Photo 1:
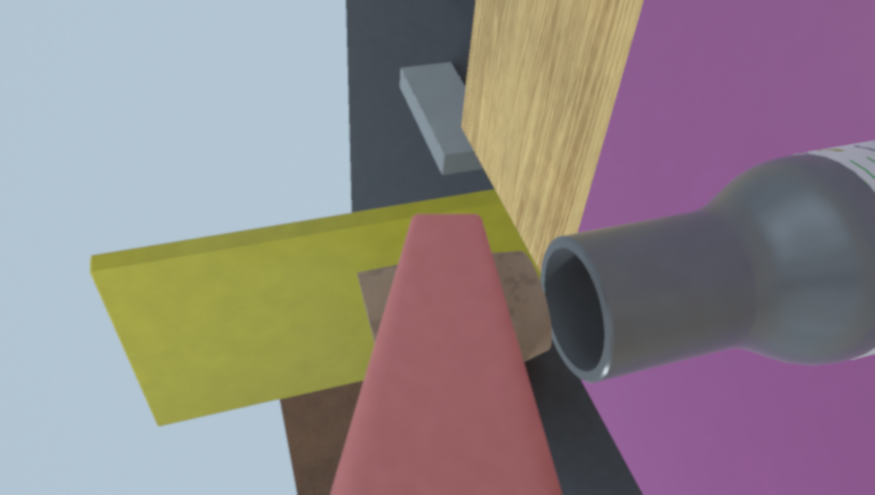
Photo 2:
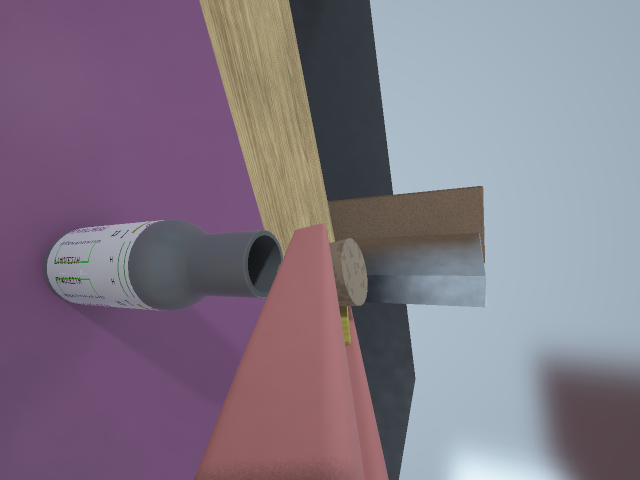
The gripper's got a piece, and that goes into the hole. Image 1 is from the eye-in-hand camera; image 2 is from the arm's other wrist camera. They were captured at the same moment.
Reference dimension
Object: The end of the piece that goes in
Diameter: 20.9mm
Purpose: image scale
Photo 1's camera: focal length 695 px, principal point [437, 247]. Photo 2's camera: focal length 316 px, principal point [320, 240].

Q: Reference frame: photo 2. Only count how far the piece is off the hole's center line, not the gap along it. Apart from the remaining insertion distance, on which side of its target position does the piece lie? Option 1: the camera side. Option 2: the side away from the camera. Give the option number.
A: 2
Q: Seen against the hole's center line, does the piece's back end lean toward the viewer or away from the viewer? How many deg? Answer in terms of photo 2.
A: toward, 2°
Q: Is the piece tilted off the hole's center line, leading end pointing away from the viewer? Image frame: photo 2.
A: yes
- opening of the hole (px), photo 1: [572, 309]
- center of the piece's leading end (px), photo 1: [532, 300]
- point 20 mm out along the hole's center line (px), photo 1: [460, 333]
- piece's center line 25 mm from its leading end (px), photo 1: [378, 341]
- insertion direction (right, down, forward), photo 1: [0.95, -0.17, 0.26]
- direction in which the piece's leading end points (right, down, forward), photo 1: [0.96, -0.24, 0.13]
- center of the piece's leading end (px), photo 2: [289, 281]
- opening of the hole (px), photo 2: [265, 263]
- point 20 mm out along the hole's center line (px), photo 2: [314, 263]
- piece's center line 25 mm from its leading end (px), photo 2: [353, 271]
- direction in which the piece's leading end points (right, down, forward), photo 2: [-0.88, 0.19, 0.43]
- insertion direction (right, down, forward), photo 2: [-0.91, 0.04, 0.42]
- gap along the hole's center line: 9.0 mm
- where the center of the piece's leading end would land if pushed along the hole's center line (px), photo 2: [268, 281]
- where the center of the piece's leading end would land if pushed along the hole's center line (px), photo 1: [583, 289]
